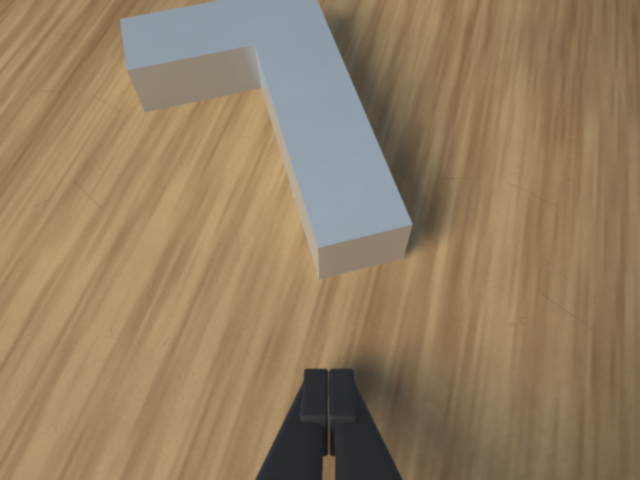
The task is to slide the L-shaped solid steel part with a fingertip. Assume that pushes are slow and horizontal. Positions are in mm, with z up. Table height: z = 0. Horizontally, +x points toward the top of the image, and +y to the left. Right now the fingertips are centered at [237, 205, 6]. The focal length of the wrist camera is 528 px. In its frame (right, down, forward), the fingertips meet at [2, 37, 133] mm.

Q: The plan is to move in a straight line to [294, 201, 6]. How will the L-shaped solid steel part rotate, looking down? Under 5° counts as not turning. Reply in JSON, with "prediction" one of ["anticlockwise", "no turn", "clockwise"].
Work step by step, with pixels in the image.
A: The push goes from [328, 386] to [339, 198].
In the image, it goes mostly up.
The center of mass is at [277, 97]. Projected to the push's height, it's at [278, 104].
The push's line passes right of the center of mass.
Pushing up, right of the center of mass, turns it counterclockwise.
Answer: {"prediction": "anticlockwise"}
